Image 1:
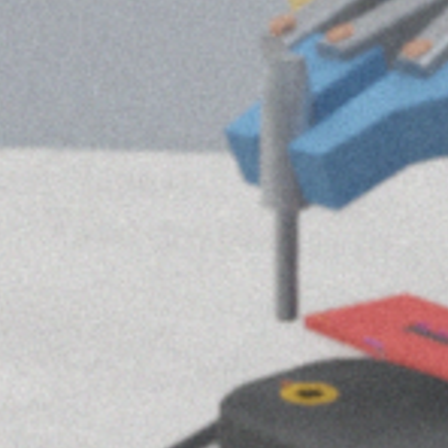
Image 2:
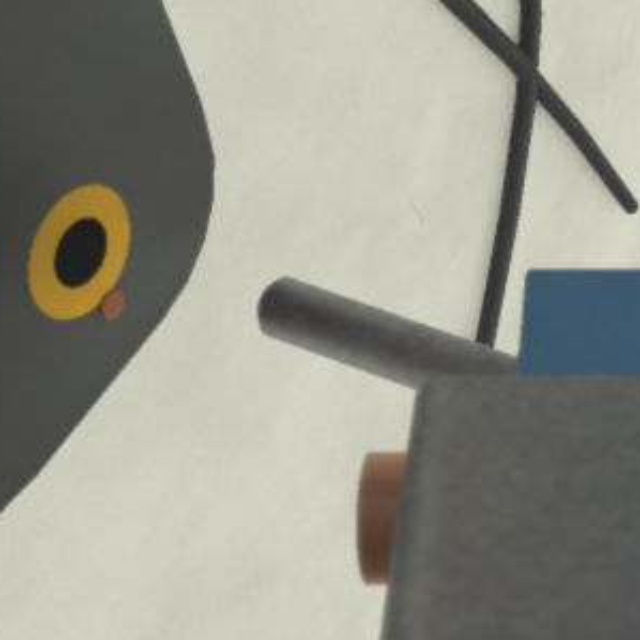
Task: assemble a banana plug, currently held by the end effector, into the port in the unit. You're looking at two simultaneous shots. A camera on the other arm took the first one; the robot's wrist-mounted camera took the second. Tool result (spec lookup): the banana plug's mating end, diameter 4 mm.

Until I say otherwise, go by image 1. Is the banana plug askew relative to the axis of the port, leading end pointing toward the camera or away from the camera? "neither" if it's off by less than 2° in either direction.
neither

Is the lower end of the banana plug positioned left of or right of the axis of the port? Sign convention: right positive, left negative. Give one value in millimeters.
-3.7
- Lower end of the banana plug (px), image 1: [286, 320]
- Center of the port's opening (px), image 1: [309, 393]
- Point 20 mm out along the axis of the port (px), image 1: [311, 269]
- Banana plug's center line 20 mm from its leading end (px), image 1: [287, 192]
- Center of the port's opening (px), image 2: [80, 252]
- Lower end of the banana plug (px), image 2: [269, 303]
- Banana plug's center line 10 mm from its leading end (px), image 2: [406, 352]
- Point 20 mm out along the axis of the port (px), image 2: [351, 350]
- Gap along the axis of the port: 11.7 mm
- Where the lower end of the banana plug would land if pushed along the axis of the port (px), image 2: [120, 249]
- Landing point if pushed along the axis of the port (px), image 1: [285, 393]
